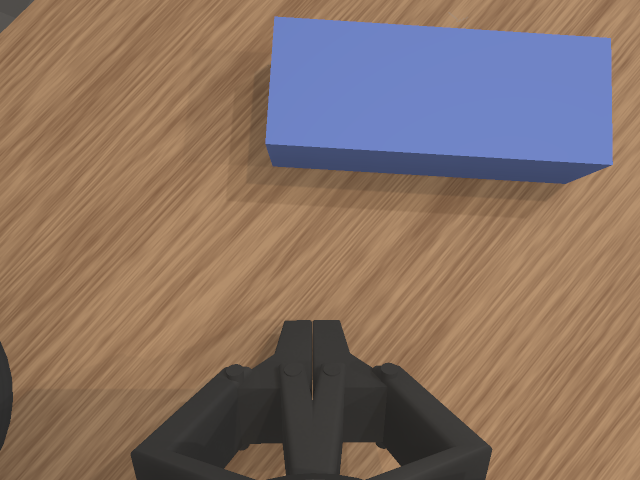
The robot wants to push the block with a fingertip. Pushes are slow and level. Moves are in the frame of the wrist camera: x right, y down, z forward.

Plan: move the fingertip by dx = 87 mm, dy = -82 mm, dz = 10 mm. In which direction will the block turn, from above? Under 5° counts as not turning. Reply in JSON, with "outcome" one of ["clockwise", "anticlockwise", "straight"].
{"outcome": "anticlockwise"}
